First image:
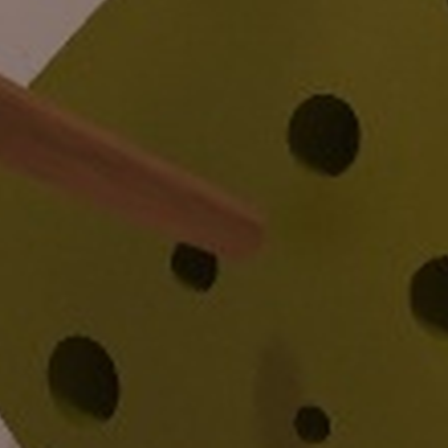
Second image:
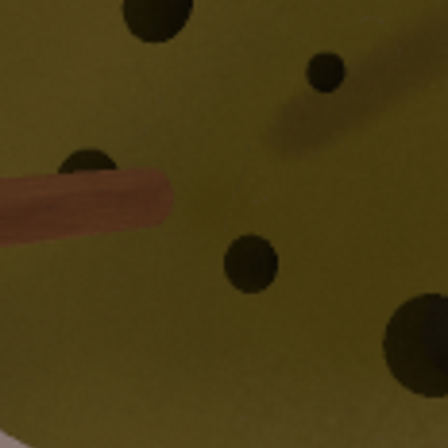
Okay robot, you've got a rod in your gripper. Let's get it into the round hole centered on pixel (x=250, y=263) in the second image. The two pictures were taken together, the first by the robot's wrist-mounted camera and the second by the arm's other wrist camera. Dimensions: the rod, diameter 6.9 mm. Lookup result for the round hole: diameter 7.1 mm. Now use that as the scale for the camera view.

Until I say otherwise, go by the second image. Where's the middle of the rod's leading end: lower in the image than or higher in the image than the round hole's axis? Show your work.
Leading end at (150, 197), round hole at (250, 263)
Gap along the axis ≈ 8.2 mm
Pushed straight in, it lands at (180, 198)
Its miss has a component of 65.7 px toward the top of the picture
Scale that way ≈ 8.35 px/mm
Offset = 65.7 / 8.35 = 7.9 mm
Answer: Higher

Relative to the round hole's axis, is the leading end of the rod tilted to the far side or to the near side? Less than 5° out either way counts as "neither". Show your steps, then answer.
If it were straight, the rod would be seen about 27° from end-on
It's seen about 40° from end-on
Its rear end leans 40 - 27 = 13° to the far side, so its leading end points to the near side
Answer: Near side

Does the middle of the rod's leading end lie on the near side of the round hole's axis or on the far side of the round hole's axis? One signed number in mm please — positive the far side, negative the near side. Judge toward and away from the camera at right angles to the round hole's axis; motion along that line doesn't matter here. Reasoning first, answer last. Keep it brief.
The second image: leading end at (150, 197), round hole at (250, 263)
The first image: leading end at (239, 232), round hole at (194, 265)
Let g be the gap along the axis, d the offset away from the second image's camera, and s the offset downward in the second image
s ≈ -7.9 mm
In the second image it looks 11.3 mm out along the axis: 0.38 g + 0.92 d + 0.06 s = 11.3
In the first image it looks -5.9 mm out along the axis: 0.52 g - 0.5 d + 0.69 s = -5.9
Solving: g = 8.2 mm, d = 9.4 mm
Answer: 9.4

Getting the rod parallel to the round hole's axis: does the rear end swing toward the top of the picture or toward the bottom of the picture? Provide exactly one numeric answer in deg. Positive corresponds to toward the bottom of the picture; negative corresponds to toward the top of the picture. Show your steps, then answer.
Leading end at (150, 197)
20 mm back along its center line: (31, 209)
If it were straight, that would be at (65, 192)
The difference has a component of 16.1 px toward the bottom of the picture
At about 9.83 px/mm, that's 16.1 / 9.83 = 1.6 mm
Its rear end leans asin(1.6 / 20) = 5° that way, so its leading end points toward the top of the picture
Answer: -5
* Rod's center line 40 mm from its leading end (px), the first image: (51, 145)
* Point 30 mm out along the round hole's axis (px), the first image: (55, 284)
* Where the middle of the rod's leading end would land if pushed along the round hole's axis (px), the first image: (271, 228)

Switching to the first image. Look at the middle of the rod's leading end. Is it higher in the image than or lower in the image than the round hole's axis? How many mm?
Higher, 3.2 mm
